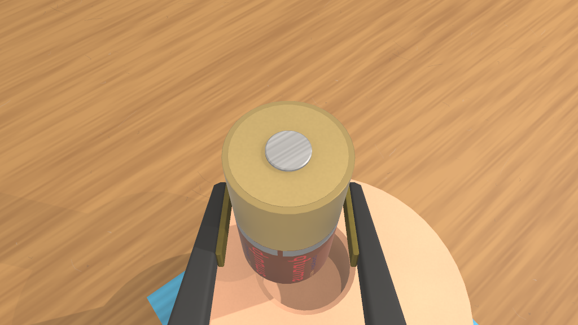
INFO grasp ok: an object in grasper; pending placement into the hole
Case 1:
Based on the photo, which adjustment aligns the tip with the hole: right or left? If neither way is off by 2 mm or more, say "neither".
right
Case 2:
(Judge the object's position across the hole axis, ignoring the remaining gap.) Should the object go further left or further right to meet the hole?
right
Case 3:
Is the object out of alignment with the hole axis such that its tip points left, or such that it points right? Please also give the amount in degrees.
0°
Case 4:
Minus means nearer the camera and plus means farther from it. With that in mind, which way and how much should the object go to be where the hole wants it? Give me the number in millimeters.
-3.9 mm
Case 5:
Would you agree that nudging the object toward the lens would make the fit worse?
No
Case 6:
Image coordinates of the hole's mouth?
(304, 262)
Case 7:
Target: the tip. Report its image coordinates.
(286, 239)
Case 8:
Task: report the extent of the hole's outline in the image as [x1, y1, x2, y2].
[259, 219, 350, 309]
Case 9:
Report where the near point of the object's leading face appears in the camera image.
(283, 283)
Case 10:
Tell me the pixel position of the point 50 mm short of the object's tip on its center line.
(287, 173)
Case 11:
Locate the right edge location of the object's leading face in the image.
(330, 242)
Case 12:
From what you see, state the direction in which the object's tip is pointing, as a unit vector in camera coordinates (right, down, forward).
[-0.01, 0.51, 0.86]
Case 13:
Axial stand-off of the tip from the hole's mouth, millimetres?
13.1 mm
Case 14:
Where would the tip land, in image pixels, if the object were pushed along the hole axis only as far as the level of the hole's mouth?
(286, 251)
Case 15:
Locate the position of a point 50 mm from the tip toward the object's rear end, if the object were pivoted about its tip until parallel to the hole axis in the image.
(286, 173)
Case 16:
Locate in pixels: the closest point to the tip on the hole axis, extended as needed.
(306, 251)
